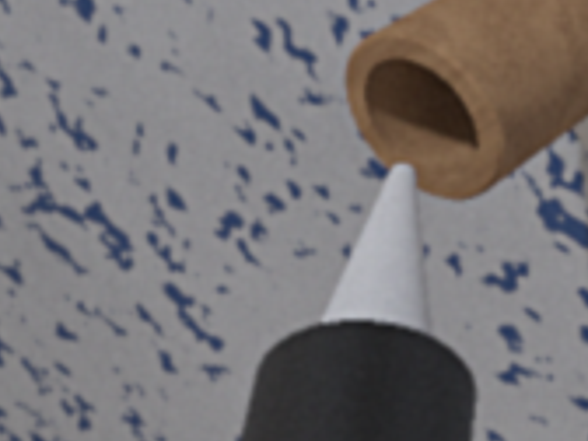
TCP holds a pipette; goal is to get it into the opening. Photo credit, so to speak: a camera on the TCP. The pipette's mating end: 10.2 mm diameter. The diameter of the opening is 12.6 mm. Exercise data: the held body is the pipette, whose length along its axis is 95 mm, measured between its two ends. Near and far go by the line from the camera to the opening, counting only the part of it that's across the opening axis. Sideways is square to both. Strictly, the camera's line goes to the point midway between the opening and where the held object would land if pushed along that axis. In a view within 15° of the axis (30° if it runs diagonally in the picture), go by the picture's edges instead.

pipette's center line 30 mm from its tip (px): (363, 420)
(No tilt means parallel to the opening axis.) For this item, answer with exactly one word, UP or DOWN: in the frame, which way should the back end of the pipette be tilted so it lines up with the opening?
UP
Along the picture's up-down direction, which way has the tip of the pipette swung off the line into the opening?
Upward
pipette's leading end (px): (403, 173)
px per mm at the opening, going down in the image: 11.3
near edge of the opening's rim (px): (459, 94)
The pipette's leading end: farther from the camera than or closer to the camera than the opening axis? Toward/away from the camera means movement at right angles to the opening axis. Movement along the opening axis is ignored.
closer
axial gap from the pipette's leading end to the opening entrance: 6 mm
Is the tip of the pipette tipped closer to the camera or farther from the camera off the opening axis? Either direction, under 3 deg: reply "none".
farther
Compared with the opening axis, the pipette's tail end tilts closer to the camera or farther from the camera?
closer
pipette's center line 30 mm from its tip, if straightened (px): (134, 356)
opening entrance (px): (421, 119)
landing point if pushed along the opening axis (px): (447, 143)
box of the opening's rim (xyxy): [364, 58, 478, 179]
